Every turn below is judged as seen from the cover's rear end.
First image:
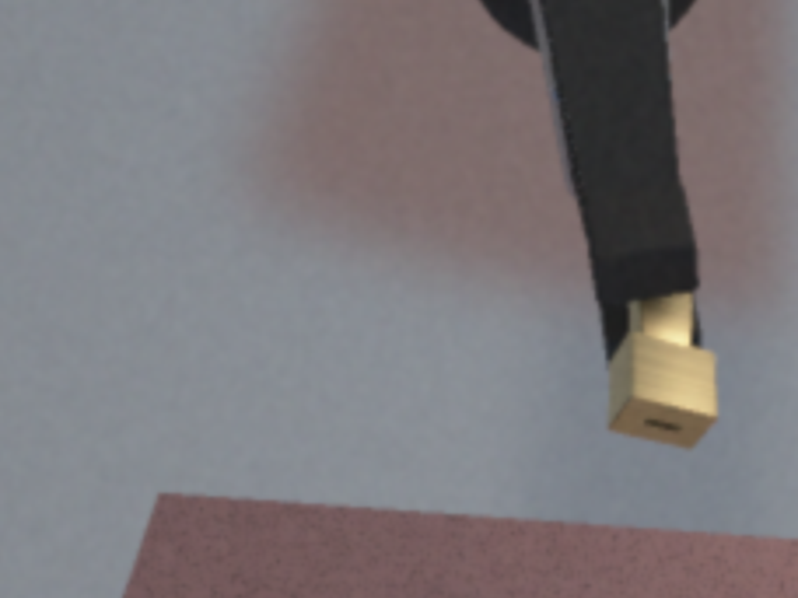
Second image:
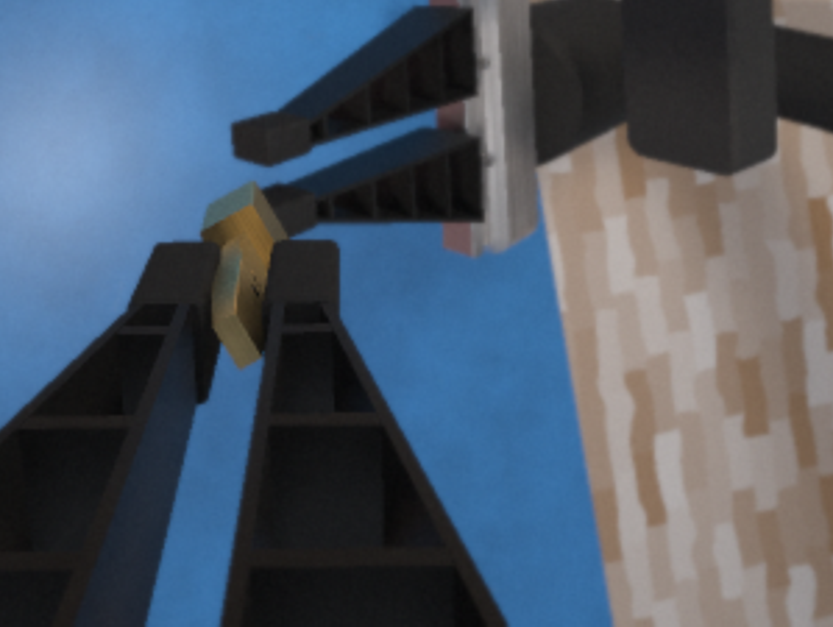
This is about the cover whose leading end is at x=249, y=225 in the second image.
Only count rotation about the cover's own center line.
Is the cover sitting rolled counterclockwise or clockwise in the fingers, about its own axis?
Counterclockwise
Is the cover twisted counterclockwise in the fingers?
Yes
